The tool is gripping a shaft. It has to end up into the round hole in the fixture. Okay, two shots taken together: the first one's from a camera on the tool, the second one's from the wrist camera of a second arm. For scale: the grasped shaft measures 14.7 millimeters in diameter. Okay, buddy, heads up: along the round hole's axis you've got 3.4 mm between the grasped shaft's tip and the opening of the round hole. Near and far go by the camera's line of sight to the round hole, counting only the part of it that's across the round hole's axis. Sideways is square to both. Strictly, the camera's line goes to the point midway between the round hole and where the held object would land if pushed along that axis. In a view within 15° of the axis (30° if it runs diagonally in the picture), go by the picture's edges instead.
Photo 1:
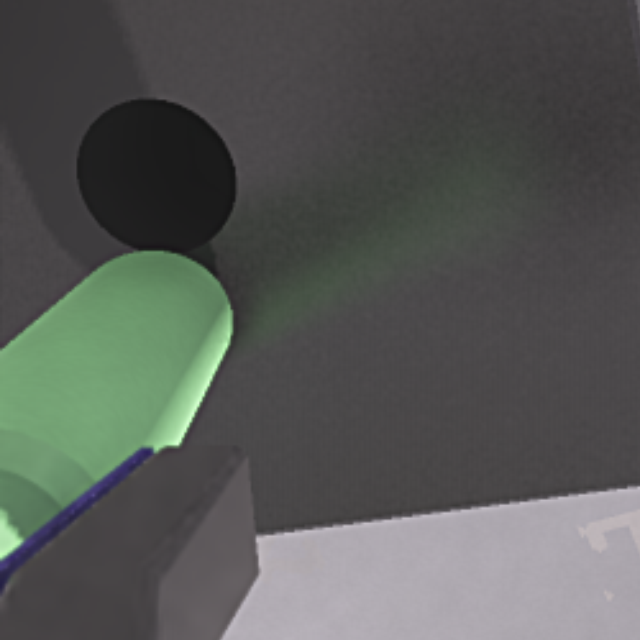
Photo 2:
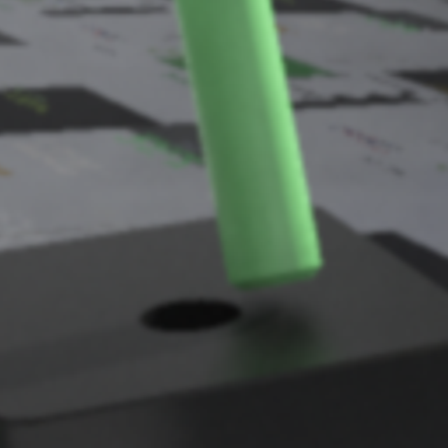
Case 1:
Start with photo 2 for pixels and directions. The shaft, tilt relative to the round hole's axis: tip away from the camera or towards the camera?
Towards

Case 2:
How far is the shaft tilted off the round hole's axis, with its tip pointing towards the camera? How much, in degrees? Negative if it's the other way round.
17

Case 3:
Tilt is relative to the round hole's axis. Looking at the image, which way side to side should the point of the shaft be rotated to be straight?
Left

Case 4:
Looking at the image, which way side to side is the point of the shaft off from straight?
Right

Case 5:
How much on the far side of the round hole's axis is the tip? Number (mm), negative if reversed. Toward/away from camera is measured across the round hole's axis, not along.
2.2

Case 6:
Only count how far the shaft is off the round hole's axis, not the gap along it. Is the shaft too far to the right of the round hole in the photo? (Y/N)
Y

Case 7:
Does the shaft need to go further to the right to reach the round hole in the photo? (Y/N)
N
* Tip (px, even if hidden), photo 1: (155, 319)
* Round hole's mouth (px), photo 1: (156, 177)
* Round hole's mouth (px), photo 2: (190, 315)
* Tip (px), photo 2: (277, 284)
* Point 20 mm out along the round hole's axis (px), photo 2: (182, 192)
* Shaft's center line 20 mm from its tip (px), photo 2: (252, 159)
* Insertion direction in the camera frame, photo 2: [0.04, 0.97, 0.22]
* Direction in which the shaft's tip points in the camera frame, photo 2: [0.20, 0.98, -0.07]
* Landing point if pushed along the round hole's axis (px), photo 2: (278, 304)
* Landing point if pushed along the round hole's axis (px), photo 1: (171, 309)

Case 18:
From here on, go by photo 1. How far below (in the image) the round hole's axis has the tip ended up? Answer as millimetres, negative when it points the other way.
12.5

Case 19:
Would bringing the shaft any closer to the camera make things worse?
No

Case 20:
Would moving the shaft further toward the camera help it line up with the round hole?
Yes
